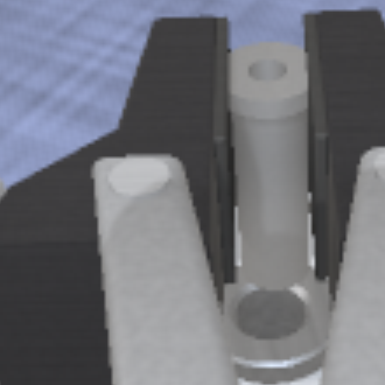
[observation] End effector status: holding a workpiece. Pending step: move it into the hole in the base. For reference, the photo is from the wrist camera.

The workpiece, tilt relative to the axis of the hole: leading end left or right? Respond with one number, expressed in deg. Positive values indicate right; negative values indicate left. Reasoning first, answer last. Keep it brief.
Leading end at (275, 266)
20 mm back along its center line: (269, 112)
If it were straight, that would be at (261, 116)
The difference has a component of 7.9 px right
At about 10.53 px/mm, that's 7.9 / 10.53 = 0.8 mm
Its upper end leans asin(0.8 / 20) = 2° that way, so its leading end points left
Answer: -2
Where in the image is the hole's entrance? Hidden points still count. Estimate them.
(270, 308)
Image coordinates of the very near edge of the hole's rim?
(273, 335)
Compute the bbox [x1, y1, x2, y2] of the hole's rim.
[235, 282, 306, 335]
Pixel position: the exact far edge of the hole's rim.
(268, 282)
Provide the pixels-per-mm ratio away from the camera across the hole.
6.8
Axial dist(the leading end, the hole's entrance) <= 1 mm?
no
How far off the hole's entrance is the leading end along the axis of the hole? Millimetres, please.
6.4 mm
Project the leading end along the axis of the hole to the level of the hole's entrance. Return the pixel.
(278, 307)
